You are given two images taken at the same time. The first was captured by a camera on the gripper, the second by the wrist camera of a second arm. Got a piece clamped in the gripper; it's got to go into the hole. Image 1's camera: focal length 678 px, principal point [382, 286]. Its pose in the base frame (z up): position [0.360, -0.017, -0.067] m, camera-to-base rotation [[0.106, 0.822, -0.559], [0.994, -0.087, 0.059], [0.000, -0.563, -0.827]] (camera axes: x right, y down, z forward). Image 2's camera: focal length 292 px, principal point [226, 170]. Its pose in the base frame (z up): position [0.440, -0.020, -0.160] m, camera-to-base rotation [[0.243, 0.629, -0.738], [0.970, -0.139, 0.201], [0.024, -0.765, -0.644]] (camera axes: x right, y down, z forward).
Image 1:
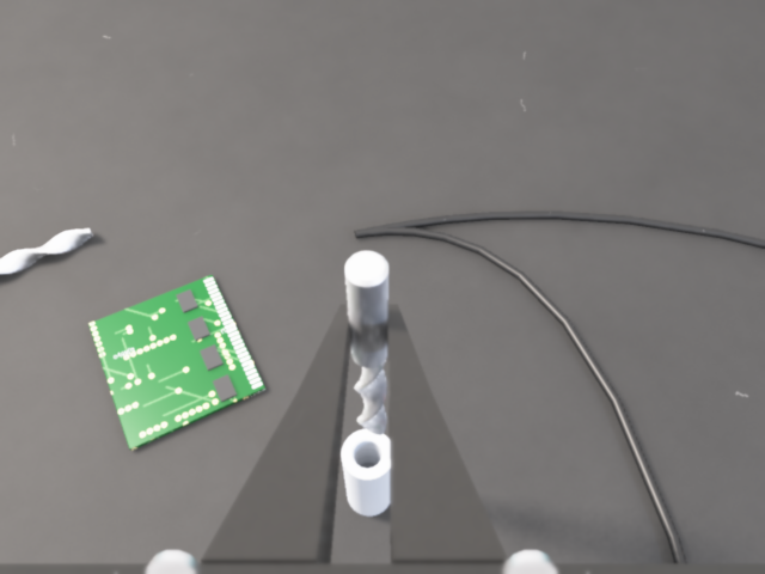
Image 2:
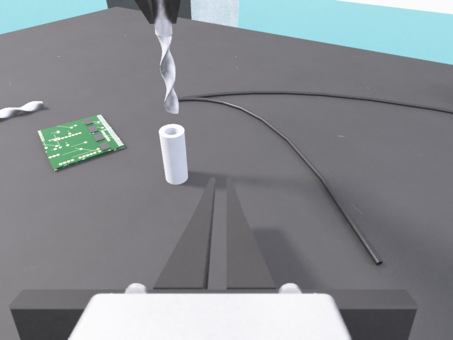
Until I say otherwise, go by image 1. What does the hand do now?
Move the piece 2 mm left and 4 mm toward the camera. Then slide it straight in.
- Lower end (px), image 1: [372, 426]
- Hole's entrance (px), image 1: [367, 453]
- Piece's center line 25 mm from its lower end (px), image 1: [370, 386]
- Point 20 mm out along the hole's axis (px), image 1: [366, 426]
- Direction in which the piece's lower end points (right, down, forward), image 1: [0.00, 0.56, 0.83]
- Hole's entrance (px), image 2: [171, 130]
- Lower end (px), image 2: [172, 111]
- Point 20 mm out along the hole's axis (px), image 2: [168, 99]
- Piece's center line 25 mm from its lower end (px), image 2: [167, 68]
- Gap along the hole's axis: 10 mm
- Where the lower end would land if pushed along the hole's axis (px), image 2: [174, 127]
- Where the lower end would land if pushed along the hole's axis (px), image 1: [372, 440]
